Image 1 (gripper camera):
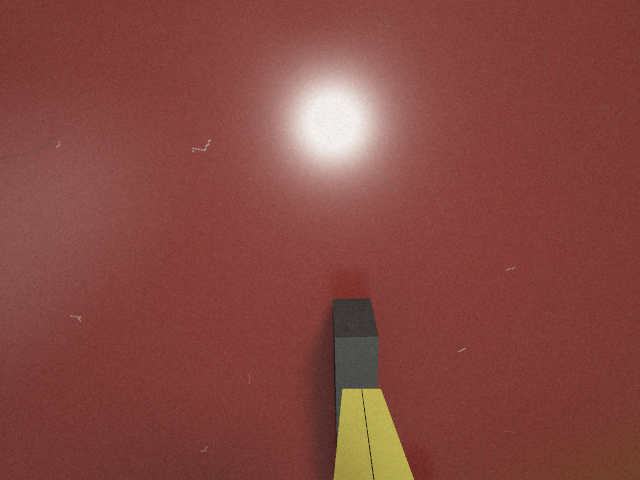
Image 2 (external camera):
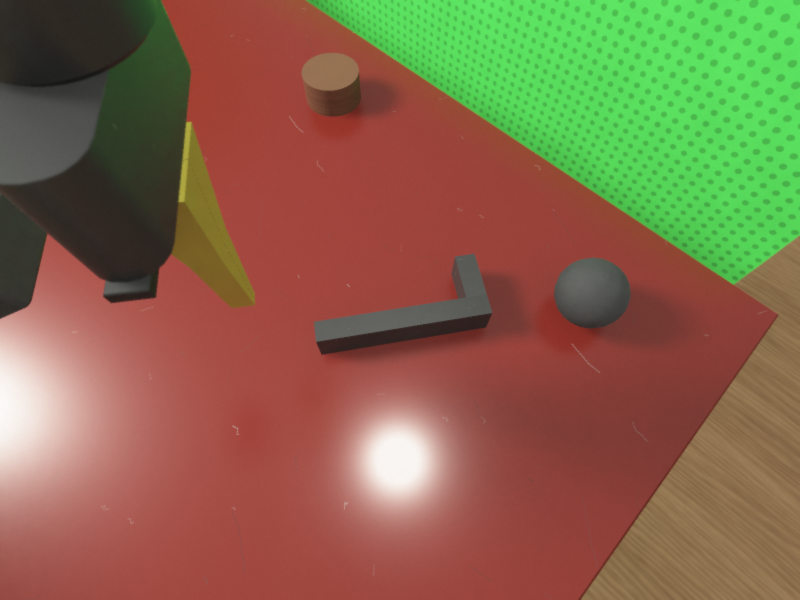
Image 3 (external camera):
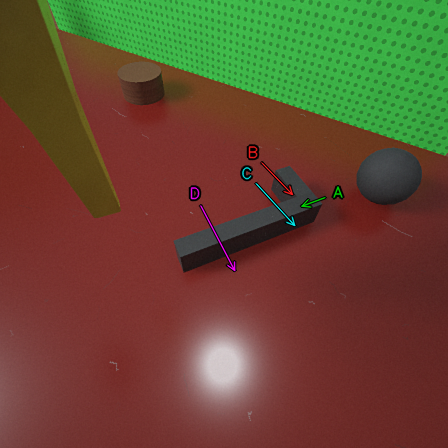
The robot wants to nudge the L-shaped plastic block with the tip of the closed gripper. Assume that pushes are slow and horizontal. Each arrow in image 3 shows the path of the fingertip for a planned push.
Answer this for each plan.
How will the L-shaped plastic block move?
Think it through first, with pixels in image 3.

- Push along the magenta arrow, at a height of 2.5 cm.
Center of mass: (260, 220)
Path: (200, 205) to (234, 270)
Looking along the push, its line passes 4.9 cm right of the center of mass.
Pushing on the right turns it counterclockwise.
Answer: It slides, and turns counterclockwise by about 30° (seen from above).
